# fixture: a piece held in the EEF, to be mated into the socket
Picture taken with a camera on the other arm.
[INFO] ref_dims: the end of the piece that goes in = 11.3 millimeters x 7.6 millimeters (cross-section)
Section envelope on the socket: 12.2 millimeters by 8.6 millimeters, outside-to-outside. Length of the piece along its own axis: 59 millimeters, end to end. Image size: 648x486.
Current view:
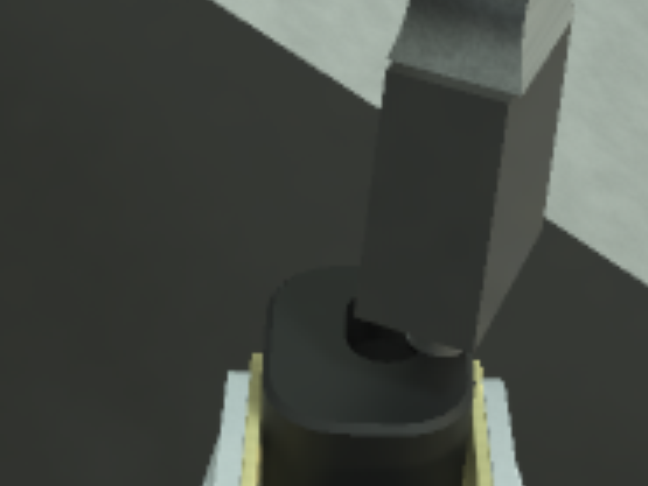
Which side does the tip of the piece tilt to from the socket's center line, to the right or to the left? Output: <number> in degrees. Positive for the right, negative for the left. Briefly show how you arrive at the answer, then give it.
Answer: Tip at (445, 325)
30 mm back along its center line: (478, 84)
If it were straight, that would be at (469, 86)
The difference has a component of 9.2 px to the right
At about 10.42 px/mm, that's 9.2 / 10.42 = 0.9 mm
Its rear end leans asin(0.9 / 30) = 2° that way, so its tip points to the left
=> -2
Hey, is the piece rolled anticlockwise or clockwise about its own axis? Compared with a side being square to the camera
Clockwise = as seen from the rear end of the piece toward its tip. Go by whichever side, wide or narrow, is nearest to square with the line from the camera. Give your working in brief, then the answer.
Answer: Across its tip, its midline runs from (413, 315) to (476, 335)
Square to the camera, that would run from (411, 320) to (478, 329)
So it's rolled about 15° clockwise
=> clockwise
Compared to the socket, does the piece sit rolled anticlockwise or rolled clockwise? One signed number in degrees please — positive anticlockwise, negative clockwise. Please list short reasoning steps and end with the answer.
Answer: Across its tip, its midline runs from (413, 315) to (476, 335)
Matched to the socket, that would run from (411, 323) to (478, 326)
So it's rolled about 23° clockwise
=> -23
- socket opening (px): (385, 325)
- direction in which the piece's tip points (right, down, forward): [-0.07, 0.84, 0.54]
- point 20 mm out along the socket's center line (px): (396, 172)
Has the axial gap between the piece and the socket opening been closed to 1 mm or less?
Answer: yes
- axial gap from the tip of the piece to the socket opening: 0.3 mm
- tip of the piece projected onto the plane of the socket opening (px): (444, 327)
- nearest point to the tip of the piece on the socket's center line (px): (385, 322)
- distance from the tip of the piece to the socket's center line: 6.4 mm
